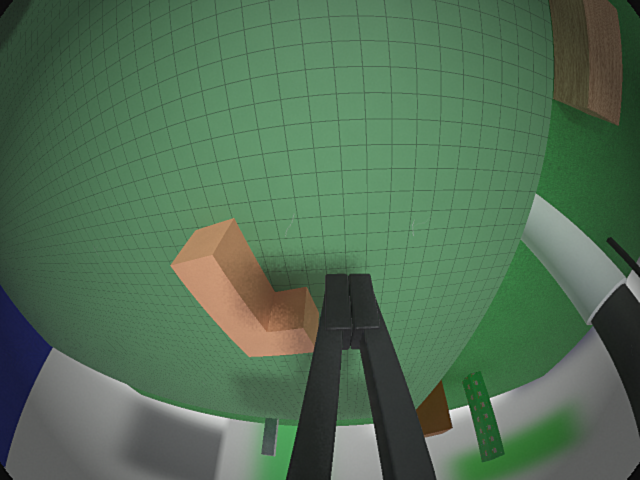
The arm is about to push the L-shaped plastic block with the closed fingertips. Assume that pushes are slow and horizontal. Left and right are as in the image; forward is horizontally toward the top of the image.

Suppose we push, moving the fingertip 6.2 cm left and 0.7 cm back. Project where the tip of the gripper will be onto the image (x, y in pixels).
[229, 291]

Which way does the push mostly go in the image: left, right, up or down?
left

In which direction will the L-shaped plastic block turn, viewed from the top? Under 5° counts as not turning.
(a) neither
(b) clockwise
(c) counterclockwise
c

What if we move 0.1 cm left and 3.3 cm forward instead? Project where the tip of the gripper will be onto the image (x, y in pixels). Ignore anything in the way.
[349, 229]

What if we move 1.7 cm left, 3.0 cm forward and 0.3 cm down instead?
[310, 230]
